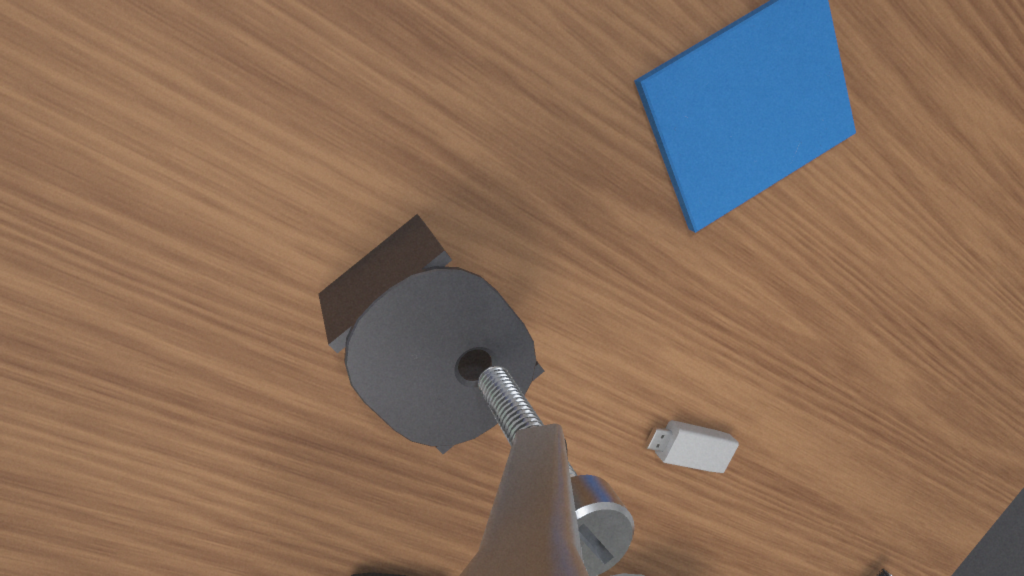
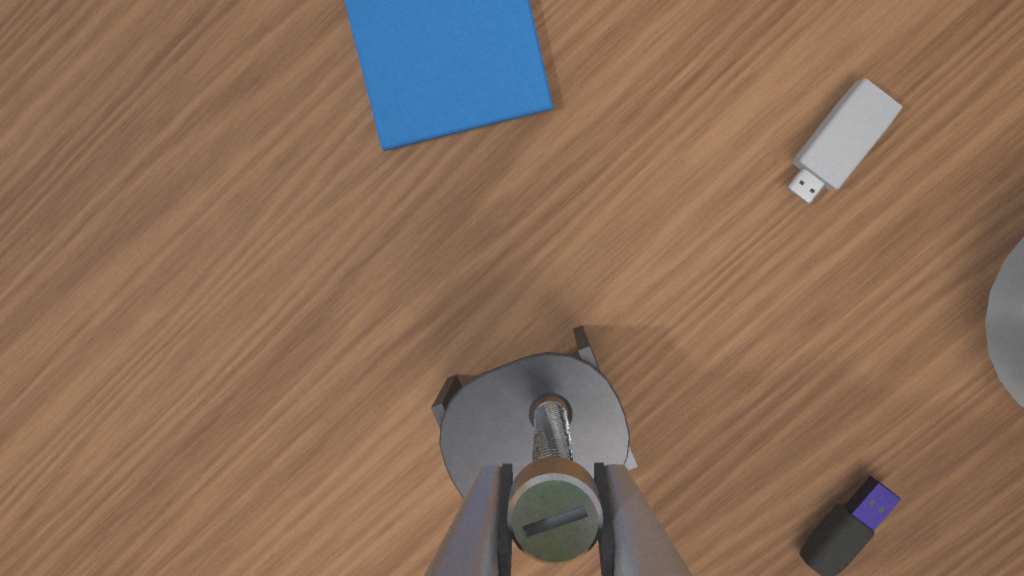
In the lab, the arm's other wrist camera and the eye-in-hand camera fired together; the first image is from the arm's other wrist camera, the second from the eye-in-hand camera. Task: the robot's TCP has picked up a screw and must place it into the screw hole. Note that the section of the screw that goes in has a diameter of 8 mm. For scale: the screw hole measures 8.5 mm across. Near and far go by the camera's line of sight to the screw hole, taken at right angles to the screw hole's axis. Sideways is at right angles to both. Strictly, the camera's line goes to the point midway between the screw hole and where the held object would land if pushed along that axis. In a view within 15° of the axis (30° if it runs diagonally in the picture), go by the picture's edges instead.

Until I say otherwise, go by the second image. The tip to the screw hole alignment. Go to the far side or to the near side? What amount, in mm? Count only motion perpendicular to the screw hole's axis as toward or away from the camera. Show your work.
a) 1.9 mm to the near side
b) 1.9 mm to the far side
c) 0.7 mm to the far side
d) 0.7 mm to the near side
The second image: tip at (550, 416), screw hole at (550, 414)
The first image: tip at (493, 380), screw hole at (476, 367)
Let g be the gap along the axis, d the offset away from the second image's camera, and s the offset to the right in the second image
s ≈ 0.0 mm
In the second image it looks 0.5 mm out along the axis: 0.29 g + 0.96 d = 0.5
In the first image it looks 4.5 mm out along the axis: 0.54 g - 0.14 d + 0.83 s = 4.5
Solving: g = 7.9 mm, d = -1.9 mm
Answer: b
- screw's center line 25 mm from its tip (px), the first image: (530, 440)
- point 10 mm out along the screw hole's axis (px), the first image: (488, 387)
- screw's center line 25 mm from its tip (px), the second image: (552, 454)
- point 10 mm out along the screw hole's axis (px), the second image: (551, 427)
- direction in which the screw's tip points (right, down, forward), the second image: [0.04, -0.12, 0.99]
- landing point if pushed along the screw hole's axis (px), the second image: (550, 406)
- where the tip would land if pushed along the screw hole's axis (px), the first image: (483, 364)
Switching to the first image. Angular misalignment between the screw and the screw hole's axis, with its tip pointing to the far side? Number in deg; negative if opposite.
0
